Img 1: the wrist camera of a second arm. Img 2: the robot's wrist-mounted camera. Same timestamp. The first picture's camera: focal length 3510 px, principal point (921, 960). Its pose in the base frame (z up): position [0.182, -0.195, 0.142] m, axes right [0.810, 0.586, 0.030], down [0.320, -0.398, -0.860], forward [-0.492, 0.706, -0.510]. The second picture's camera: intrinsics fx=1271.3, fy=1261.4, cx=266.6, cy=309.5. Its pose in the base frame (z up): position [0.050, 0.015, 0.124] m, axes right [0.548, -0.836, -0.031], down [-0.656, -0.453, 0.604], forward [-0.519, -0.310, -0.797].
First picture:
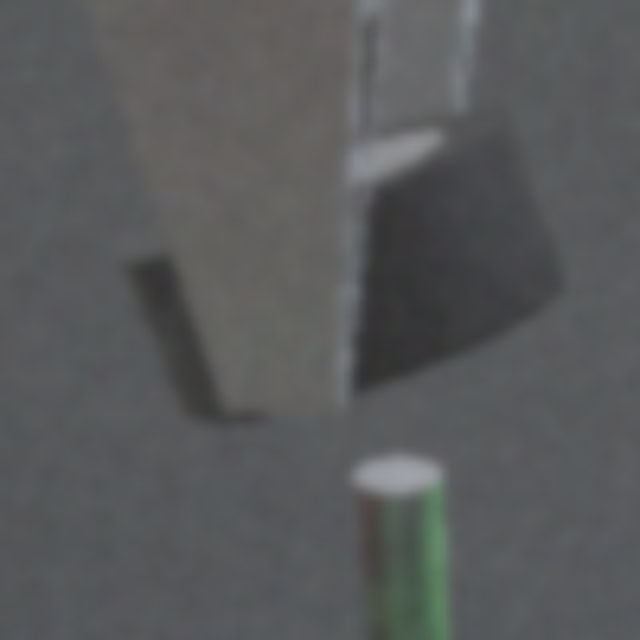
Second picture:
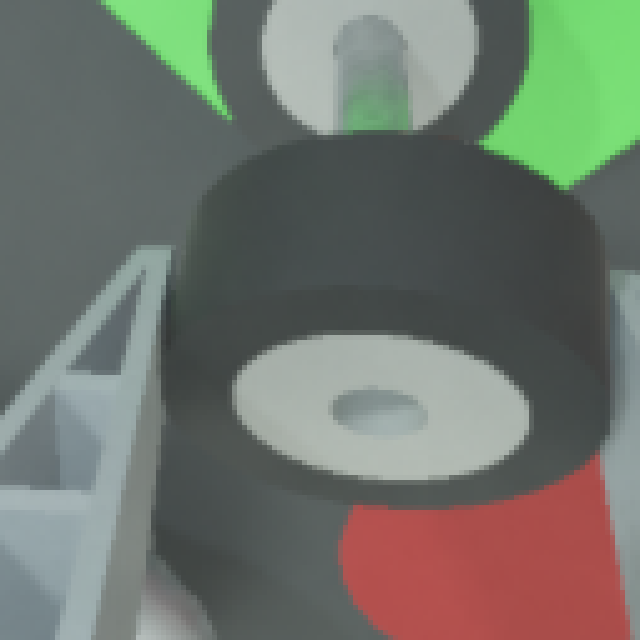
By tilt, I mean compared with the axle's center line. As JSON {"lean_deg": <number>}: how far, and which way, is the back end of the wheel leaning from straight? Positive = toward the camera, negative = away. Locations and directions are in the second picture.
{"lean_deg": -19}
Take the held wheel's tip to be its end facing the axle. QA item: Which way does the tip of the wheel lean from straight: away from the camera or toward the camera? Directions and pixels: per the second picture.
The tip leans 19° toward the camera.
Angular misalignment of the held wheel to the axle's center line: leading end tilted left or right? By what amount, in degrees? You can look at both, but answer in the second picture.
8 degrees right
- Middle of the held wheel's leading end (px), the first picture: (376, 348)
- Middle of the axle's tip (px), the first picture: (397, 475)
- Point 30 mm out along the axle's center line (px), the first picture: (377, 78)
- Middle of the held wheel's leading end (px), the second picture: (393, 261)
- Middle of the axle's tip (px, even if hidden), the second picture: (378, 177)
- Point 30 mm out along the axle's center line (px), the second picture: (397, 436)
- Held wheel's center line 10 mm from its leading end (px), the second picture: (382, 378)
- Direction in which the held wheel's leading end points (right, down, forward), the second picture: [0.13, -0.83, 0.54]
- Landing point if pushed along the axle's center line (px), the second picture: (387, 187)
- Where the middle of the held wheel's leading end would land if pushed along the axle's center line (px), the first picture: (383, 478)
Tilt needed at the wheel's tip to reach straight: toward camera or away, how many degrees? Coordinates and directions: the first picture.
Away, 10°
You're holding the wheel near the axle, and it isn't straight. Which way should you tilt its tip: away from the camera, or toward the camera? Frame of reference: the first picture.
away
